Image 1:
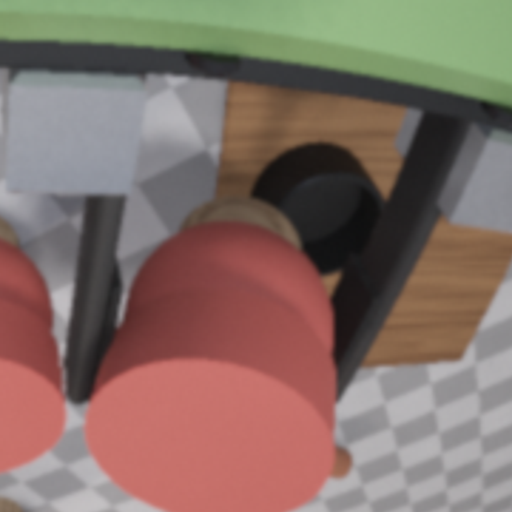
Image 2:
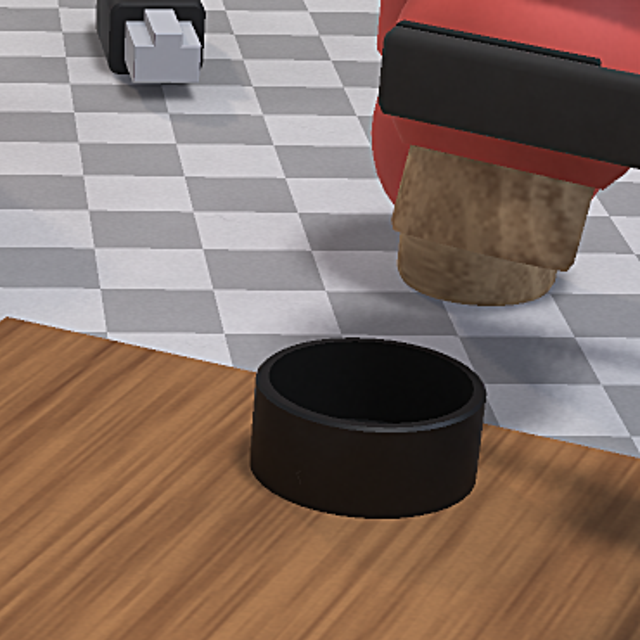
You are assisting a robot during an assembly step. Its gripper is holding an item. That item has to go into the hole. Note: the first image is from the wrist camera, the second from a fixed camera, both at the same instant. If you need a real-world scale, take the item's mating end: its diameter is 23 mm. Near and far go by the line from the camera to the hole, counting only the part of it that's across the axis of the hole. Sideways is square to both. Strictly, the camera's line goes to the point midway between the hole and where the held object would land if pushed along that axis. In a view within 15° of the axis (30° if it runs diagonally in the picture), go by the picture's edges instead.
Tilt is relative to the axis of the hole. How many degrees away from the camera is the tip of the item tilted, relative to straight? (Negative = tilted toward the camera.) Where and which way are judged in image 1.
12.9°

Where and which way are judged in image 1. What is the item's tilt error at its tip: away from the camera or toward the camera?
The tip is off by 12.9° away from the camera.

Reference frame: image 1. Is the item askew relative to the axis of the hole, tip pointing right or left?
right

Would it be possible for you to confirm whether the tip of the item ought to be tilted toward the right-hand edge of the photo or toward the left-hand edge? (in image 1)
It ought to be tilted toward the left-hand edge.

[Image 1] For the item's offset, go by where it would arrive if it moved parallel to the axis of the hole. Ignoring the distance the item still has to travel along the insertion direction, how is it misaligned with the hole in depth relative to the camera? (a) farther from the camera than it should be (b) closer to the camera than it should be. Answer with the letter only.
b

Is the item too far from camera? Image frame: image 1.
No
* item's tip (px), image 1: [238, 247]
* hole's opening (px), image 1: [327, 229]
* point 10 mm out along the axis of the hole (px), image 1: [345, 262]
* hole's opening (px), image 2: [370, 380]
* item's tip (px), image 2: [479, 250]
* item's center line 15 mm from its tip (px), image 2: [512, 129]
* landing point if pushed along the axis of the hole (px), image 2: [470, 325]
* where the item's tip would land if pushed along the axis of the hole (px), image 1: [224, 214]
